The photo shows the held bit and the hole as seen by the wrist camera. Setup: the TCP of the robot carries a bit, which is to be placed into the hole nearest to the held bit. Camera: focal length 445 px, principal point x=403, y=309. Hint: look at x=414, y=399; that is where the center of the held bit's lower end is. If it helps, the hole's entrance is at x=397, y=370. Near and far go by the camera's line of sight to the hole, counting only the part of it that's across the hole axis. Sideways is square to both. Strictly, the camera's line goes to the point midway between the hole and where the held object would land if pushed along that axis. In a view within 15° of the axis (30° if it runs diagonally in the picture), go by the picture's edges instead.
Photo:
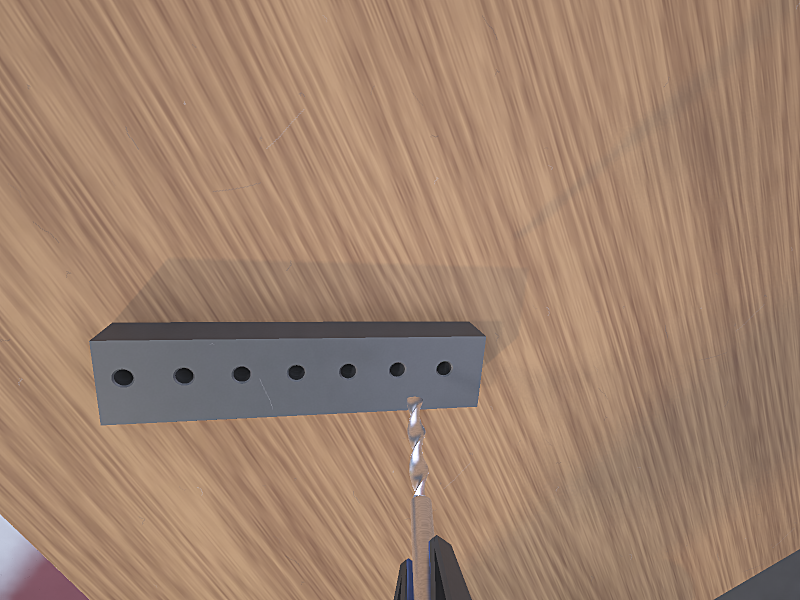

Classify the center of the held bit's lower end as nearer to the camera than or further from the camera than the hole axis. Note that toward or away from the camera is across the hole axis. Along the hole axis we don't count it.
Further
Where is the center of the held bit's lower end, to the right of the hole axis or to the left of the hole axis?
Right
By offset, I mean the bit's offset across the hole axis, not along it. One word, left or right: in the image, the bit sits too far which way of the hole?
right
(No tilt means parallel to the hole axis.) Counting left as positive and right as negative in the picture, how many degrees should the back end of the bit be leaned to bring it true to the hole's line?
-16°
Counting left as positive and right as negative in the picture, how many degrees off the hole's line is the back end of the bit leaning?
16°
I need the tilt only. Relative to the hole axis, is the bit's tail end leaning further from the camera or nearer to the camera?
Further
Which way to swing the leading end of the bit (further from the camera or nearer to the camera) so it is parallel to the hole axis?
Further
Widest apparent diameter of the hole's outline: 15 px
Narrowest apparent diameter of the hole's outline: 14 px
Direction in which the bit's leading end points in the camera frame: [-0.02, -0.52, 0.86]
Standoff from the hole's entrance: 23.3 mm
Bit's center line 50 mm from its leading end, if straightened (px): x=462, y=493
